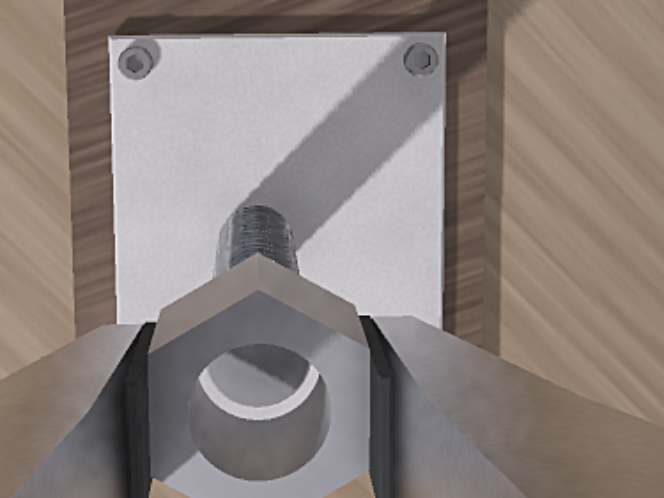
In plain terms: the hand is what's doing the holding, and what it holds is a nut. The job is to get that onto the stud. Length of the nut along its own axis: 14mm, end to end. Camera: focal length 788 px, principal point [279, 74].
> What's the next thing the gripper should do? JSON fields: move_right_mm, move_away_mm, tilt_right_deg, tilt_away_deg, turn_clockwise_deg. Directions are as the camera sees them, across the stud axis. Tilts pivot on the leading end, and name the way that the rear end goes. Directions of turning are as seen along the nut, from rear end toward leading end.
{"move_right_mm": -0.1, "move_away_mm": 2.3, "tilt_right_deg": 0, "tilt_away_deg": 0, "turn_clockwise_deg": 0}
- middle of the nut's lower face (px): [258, 360]
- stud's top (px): [258, 356]
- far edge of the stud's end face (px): [258, 405]
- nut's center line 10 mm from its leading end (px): [259, 397]
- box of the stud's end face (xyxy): [207, 307, 308, 405]
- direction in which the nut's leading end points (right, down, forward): [-0.04, -0.09, 1.00]
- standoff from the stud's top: 6 mm
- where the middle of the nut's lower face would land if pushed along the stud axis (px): [258, 340]
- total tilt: 0.0°
